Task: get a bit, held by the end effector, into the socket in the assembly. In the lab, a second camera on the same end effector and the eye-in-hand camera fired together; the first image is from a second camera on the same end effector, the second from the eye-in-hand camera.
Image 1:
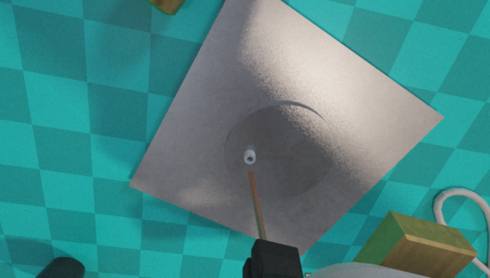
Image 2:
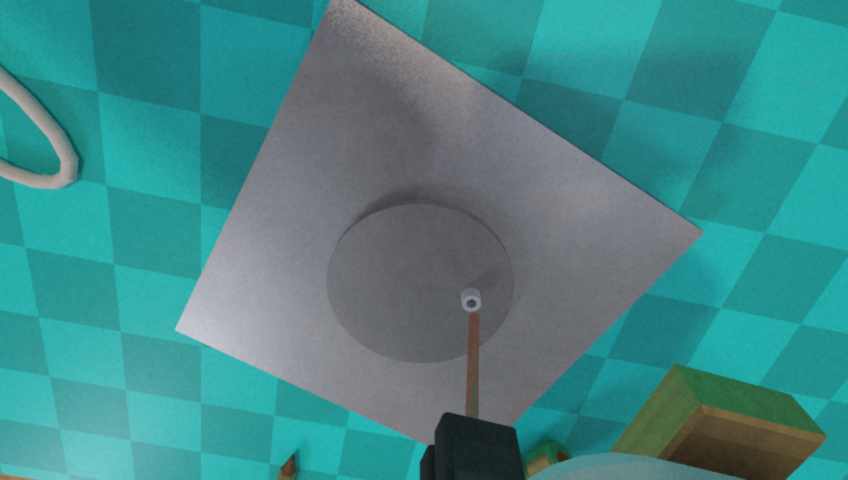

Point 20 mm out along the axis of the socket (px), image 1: (251, 180)
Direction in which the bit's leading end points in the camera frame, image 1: [-0.10, -0.52, 0.85]
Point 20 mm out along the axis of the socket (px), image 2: (474, 340)
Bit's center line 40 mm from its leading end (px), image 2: (472, 403)
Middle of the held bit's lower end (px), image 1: (250, 172)
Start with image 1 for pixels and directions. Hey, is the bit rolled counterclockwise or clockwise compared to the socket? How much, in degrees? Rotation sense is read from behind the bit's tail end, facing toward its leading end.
Unclear from this view: somewhere between 7° clockwise and 22° counterclockwise. A closer look or another angle would help.
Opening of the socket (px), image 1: (249, 159)
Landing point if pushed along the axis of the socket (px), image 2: (472, 298)
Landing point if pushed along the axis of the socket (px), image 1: (249, 162)
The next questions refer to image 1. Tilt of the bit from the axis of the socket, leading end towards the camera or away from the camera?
Towards
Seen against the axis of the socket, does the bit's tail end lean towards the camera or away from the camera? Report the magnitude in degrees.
Away, 2°
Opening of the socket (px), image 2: (471, 303)
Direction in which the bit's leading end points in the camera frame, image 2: [0.10, -0.42, 0.90]
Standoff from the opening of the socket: 10.3 mm
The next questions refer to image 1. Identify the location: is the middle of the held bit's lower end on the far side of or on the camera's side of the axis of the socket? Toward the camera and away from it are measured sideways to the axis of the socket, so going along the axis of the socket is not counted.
Far side
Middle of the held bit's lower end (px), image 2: (474, 316)
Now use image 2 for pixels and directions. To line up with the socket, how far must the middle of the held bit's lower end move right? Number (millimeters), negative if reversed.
-0.5
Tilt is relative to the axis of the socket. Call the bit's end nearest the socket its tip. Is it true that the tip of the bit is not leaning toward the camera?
Yes
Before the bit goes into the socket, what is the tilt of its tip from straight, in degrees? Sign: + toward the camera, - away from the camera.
-3°
